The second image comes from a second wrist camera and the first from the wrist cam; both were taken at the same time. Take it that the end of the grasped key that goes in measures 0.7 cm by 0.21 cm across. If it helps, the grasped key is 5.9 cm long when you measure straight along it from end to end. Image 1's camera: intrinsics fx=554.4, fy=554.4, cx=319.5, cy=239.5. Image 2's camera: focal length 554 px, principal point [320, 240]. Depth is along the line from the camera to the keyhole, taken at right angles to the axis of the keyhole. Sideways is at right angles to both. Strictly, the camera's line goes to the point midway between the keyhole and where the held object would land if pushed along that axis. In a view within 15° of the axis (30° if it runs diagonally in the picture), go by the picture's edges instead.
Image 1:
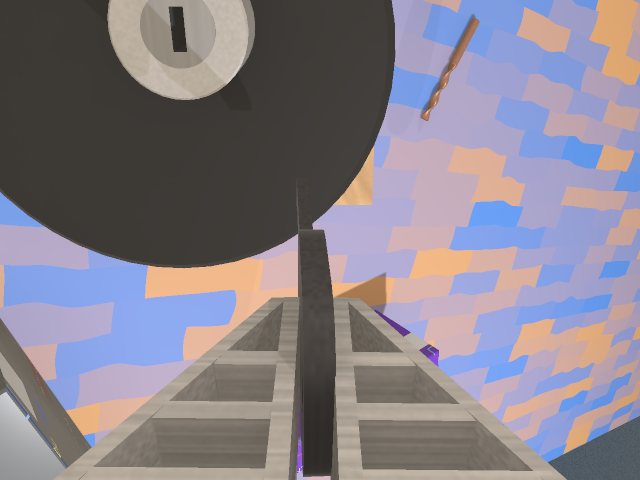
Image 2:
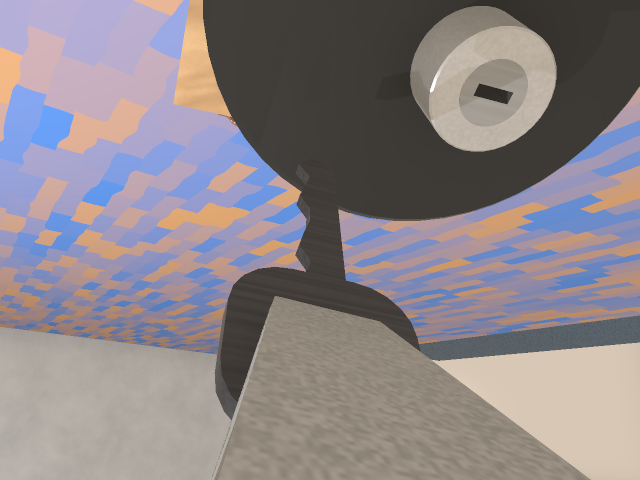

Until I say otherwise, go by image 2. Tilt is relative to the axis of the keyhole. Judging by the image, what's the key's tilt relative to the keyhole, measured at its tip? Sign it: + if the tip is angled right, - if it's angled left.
5°
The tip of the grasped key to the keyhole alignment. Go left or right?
right
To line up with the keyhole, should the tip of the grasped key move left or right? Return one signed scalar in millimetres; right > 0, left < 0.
34.7
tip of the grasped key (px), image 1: [301, 188]
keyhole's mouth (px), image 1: [178, 29]
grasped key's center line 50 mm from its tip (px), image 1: [314, 371]
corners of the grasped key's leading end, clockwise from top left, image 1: [296, 183], [307, 182], [307, 192], [296, 193]
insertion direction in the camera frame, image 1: [-0.02, -0.42, 0.91]
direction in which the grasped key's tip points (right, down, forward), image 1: [-0.06, -0.51, 0.86]
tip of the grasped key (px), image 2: [314, 165]
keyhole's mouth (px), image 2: [493, 94]
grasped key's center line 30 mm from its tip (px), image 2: [319, 269]
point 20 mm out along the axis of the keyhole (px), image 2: [542, 144]
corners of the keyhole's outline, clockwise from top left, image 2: [479, 83], [513, 92], [507, 104], [473, 95]
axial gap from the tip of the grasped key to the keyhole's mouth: 1.3 mm
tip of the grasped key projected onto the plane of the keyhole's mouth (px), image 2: [313, 161]
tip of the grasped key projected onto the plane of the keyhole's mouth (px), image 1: [301, 185]
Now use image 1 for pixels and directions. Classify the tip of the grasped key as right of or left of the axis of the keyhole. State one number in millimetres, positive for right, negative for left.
21.1
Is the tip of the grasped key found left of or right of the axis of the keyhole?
right
